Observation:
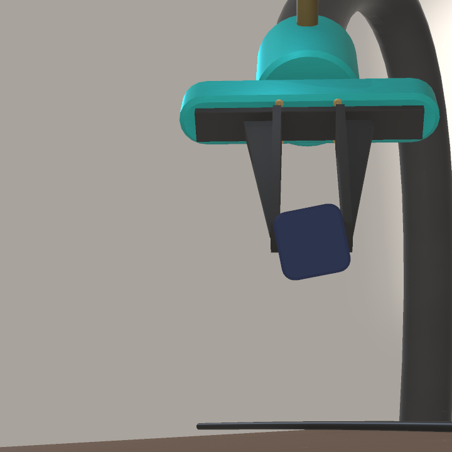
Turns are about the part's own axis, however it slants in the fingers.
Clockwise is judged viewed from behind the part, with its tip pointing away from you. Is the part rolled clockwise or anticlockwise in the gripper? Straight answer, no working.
clockwise

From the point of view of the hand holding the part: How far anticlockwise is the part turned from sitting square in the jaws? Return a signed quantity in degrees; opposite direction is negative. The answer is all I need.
-11

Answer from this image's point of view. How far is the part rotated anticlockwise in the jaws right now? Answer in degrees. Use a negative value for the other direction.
+11
